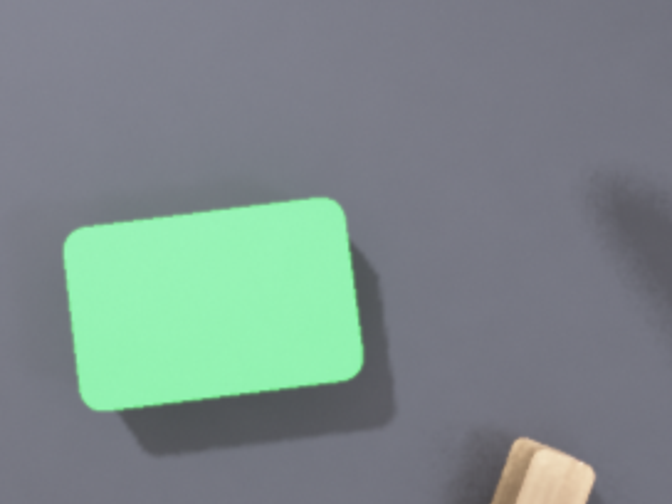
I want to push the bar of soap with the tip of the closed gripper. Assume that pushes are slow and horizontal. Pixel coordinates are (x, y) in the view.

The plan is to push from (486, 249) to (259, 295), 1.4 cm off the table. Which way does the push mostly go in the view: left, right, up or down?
left

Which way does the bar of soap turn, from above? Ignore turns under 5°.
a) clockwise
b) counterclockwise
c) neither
c
